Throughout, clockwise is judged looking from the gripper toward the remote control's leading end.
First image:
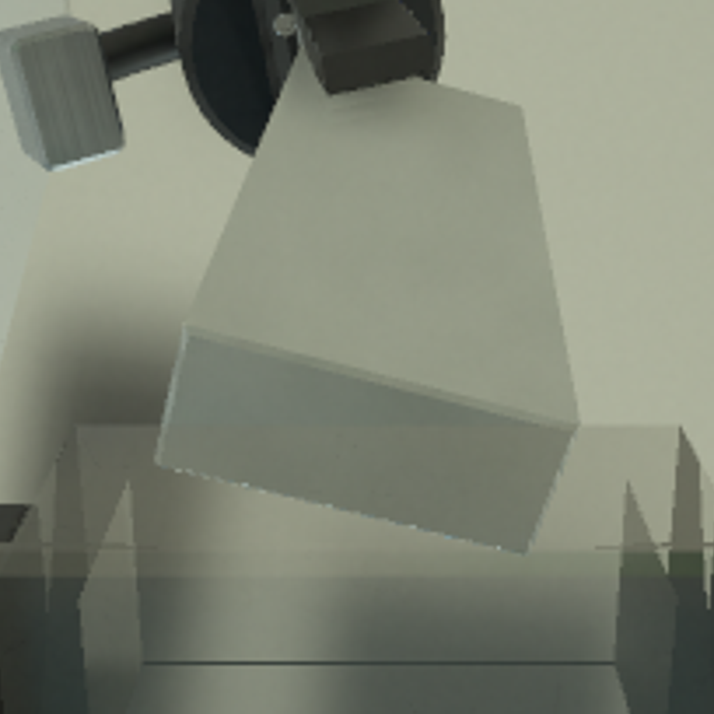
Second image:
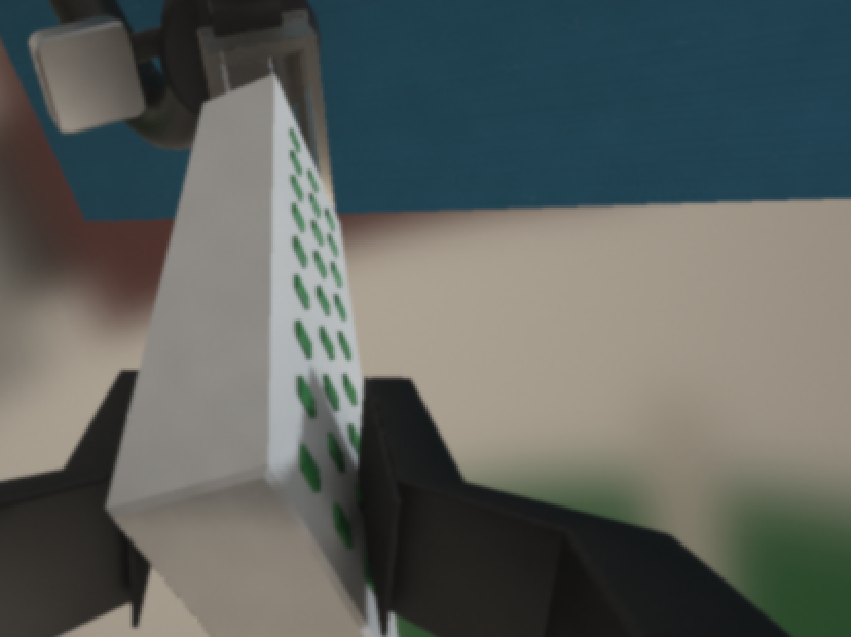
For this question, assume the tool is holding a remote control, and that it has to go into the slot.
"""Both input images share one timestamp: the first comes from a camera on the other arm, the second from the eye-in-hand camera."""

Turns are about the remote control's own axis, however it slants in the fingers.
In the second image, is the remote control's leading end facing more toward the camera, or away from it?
Away

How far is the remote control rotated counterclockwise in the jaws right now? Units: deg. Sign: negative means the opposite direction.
24
